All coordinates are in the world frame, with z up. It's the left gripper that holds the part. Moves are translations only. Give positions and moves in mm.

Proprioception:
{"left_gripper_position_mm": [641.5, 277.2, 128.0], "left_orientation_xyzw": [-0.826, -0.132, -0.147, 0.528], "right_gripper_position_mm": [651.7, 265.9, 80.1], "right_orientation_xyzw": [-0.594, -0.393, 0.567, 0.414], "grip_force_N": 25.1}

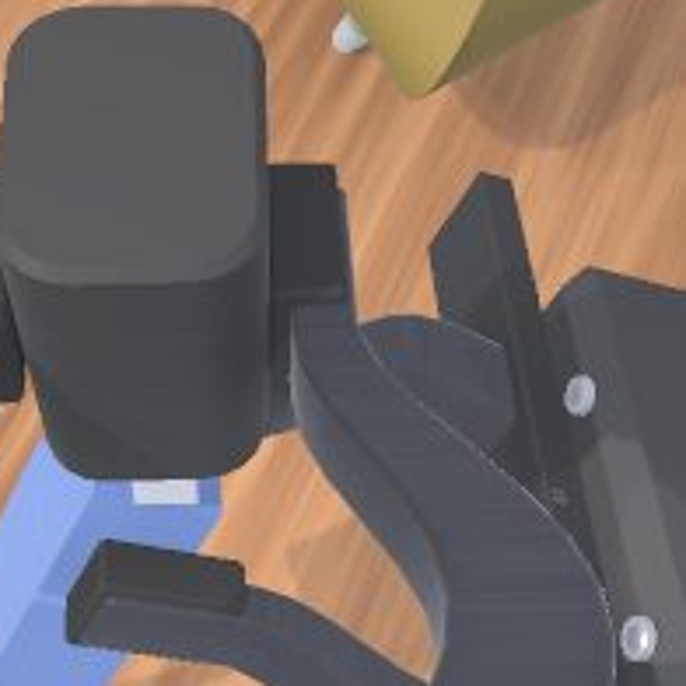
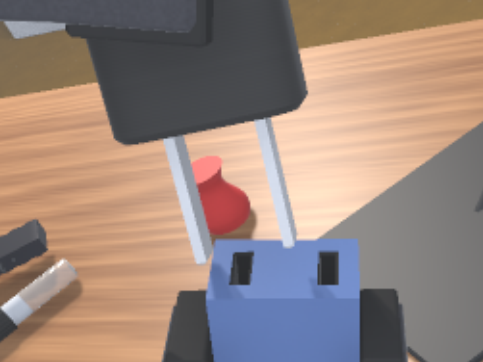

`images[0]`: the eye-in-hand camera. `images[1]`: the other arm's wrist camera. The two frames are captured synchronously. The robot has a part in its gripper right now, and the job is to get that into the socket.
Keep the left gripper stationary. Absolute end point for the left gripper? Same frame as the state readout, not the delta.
[641.5, 277.2, 128.0]
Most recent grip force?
25.1 N
